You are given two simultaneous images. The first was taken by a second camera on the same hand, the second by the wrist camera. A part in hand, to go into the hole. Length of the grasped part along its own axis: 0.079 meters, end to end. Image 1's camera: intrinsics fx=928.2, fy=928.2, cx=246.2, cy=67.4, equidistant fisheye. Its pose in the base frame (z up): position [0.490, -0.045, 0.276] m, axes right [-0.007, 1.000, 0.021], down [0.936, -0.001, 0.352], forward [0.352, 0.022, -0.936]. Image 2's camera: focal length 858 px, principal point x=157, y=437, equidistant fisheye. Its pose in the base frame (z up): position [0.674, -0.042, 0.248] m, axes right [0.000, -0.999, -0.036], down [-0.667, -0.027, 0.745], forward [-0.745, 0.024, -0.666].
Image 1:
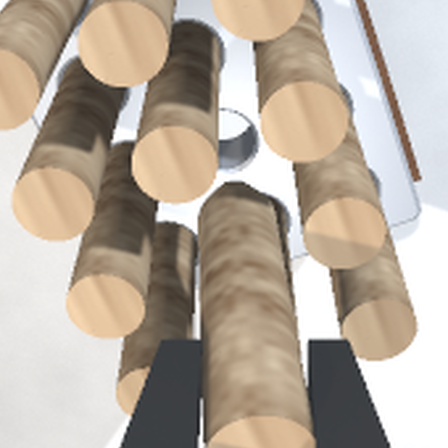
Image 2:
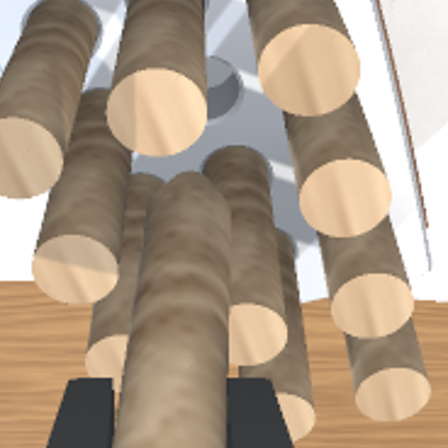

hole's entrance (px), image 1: x=222, y=142
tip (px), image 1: x=234, y=198
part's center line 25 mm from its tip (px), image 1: x=240, y=259
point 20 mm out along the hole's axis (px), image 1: x=222, y=179
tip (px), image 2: x=190, y=189
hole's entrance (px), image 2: x=203, y=91
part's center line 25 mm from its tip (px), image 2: x=184, y=265
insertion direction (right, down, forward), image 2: [0.04, -0.74, 0.67]
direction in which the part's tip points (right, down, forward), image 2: [0.07, -0.75, 0.65]
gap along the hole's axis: 37.3 mm
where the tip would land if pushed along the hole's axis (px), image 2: x=191, y=107
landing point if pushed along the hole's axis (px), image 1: x=233, y=126
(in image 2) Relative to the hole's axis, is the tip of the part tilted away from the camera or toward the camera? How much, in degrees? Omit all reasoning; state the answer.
1° toward
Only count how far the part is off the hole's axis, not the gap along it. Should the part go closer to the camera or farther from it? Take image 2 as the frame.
Closer
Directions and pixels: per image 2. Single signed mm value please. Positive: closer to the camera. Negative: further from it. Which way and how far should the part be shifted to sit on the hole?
4.4
